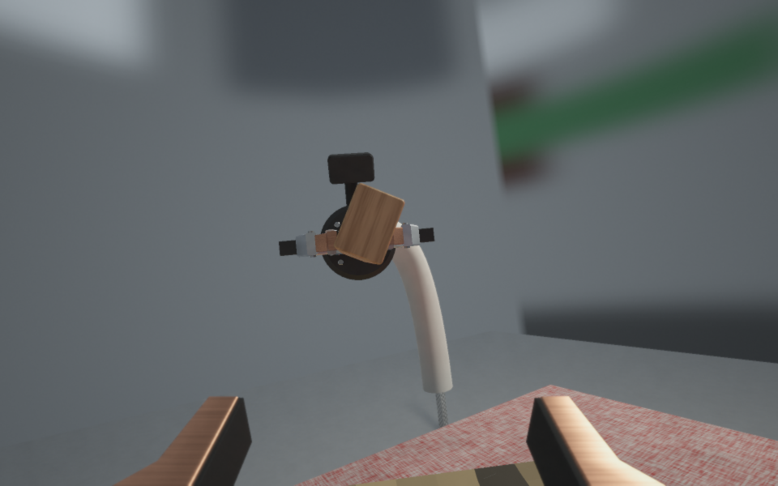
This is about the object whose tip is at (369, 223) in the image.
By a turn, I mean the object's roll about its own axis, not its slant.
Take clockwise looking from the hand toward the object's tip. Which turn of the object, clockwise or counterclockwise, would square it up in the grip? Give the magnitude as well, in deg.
clockwise, 26 deg
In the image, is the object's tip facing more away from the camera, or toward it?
toward
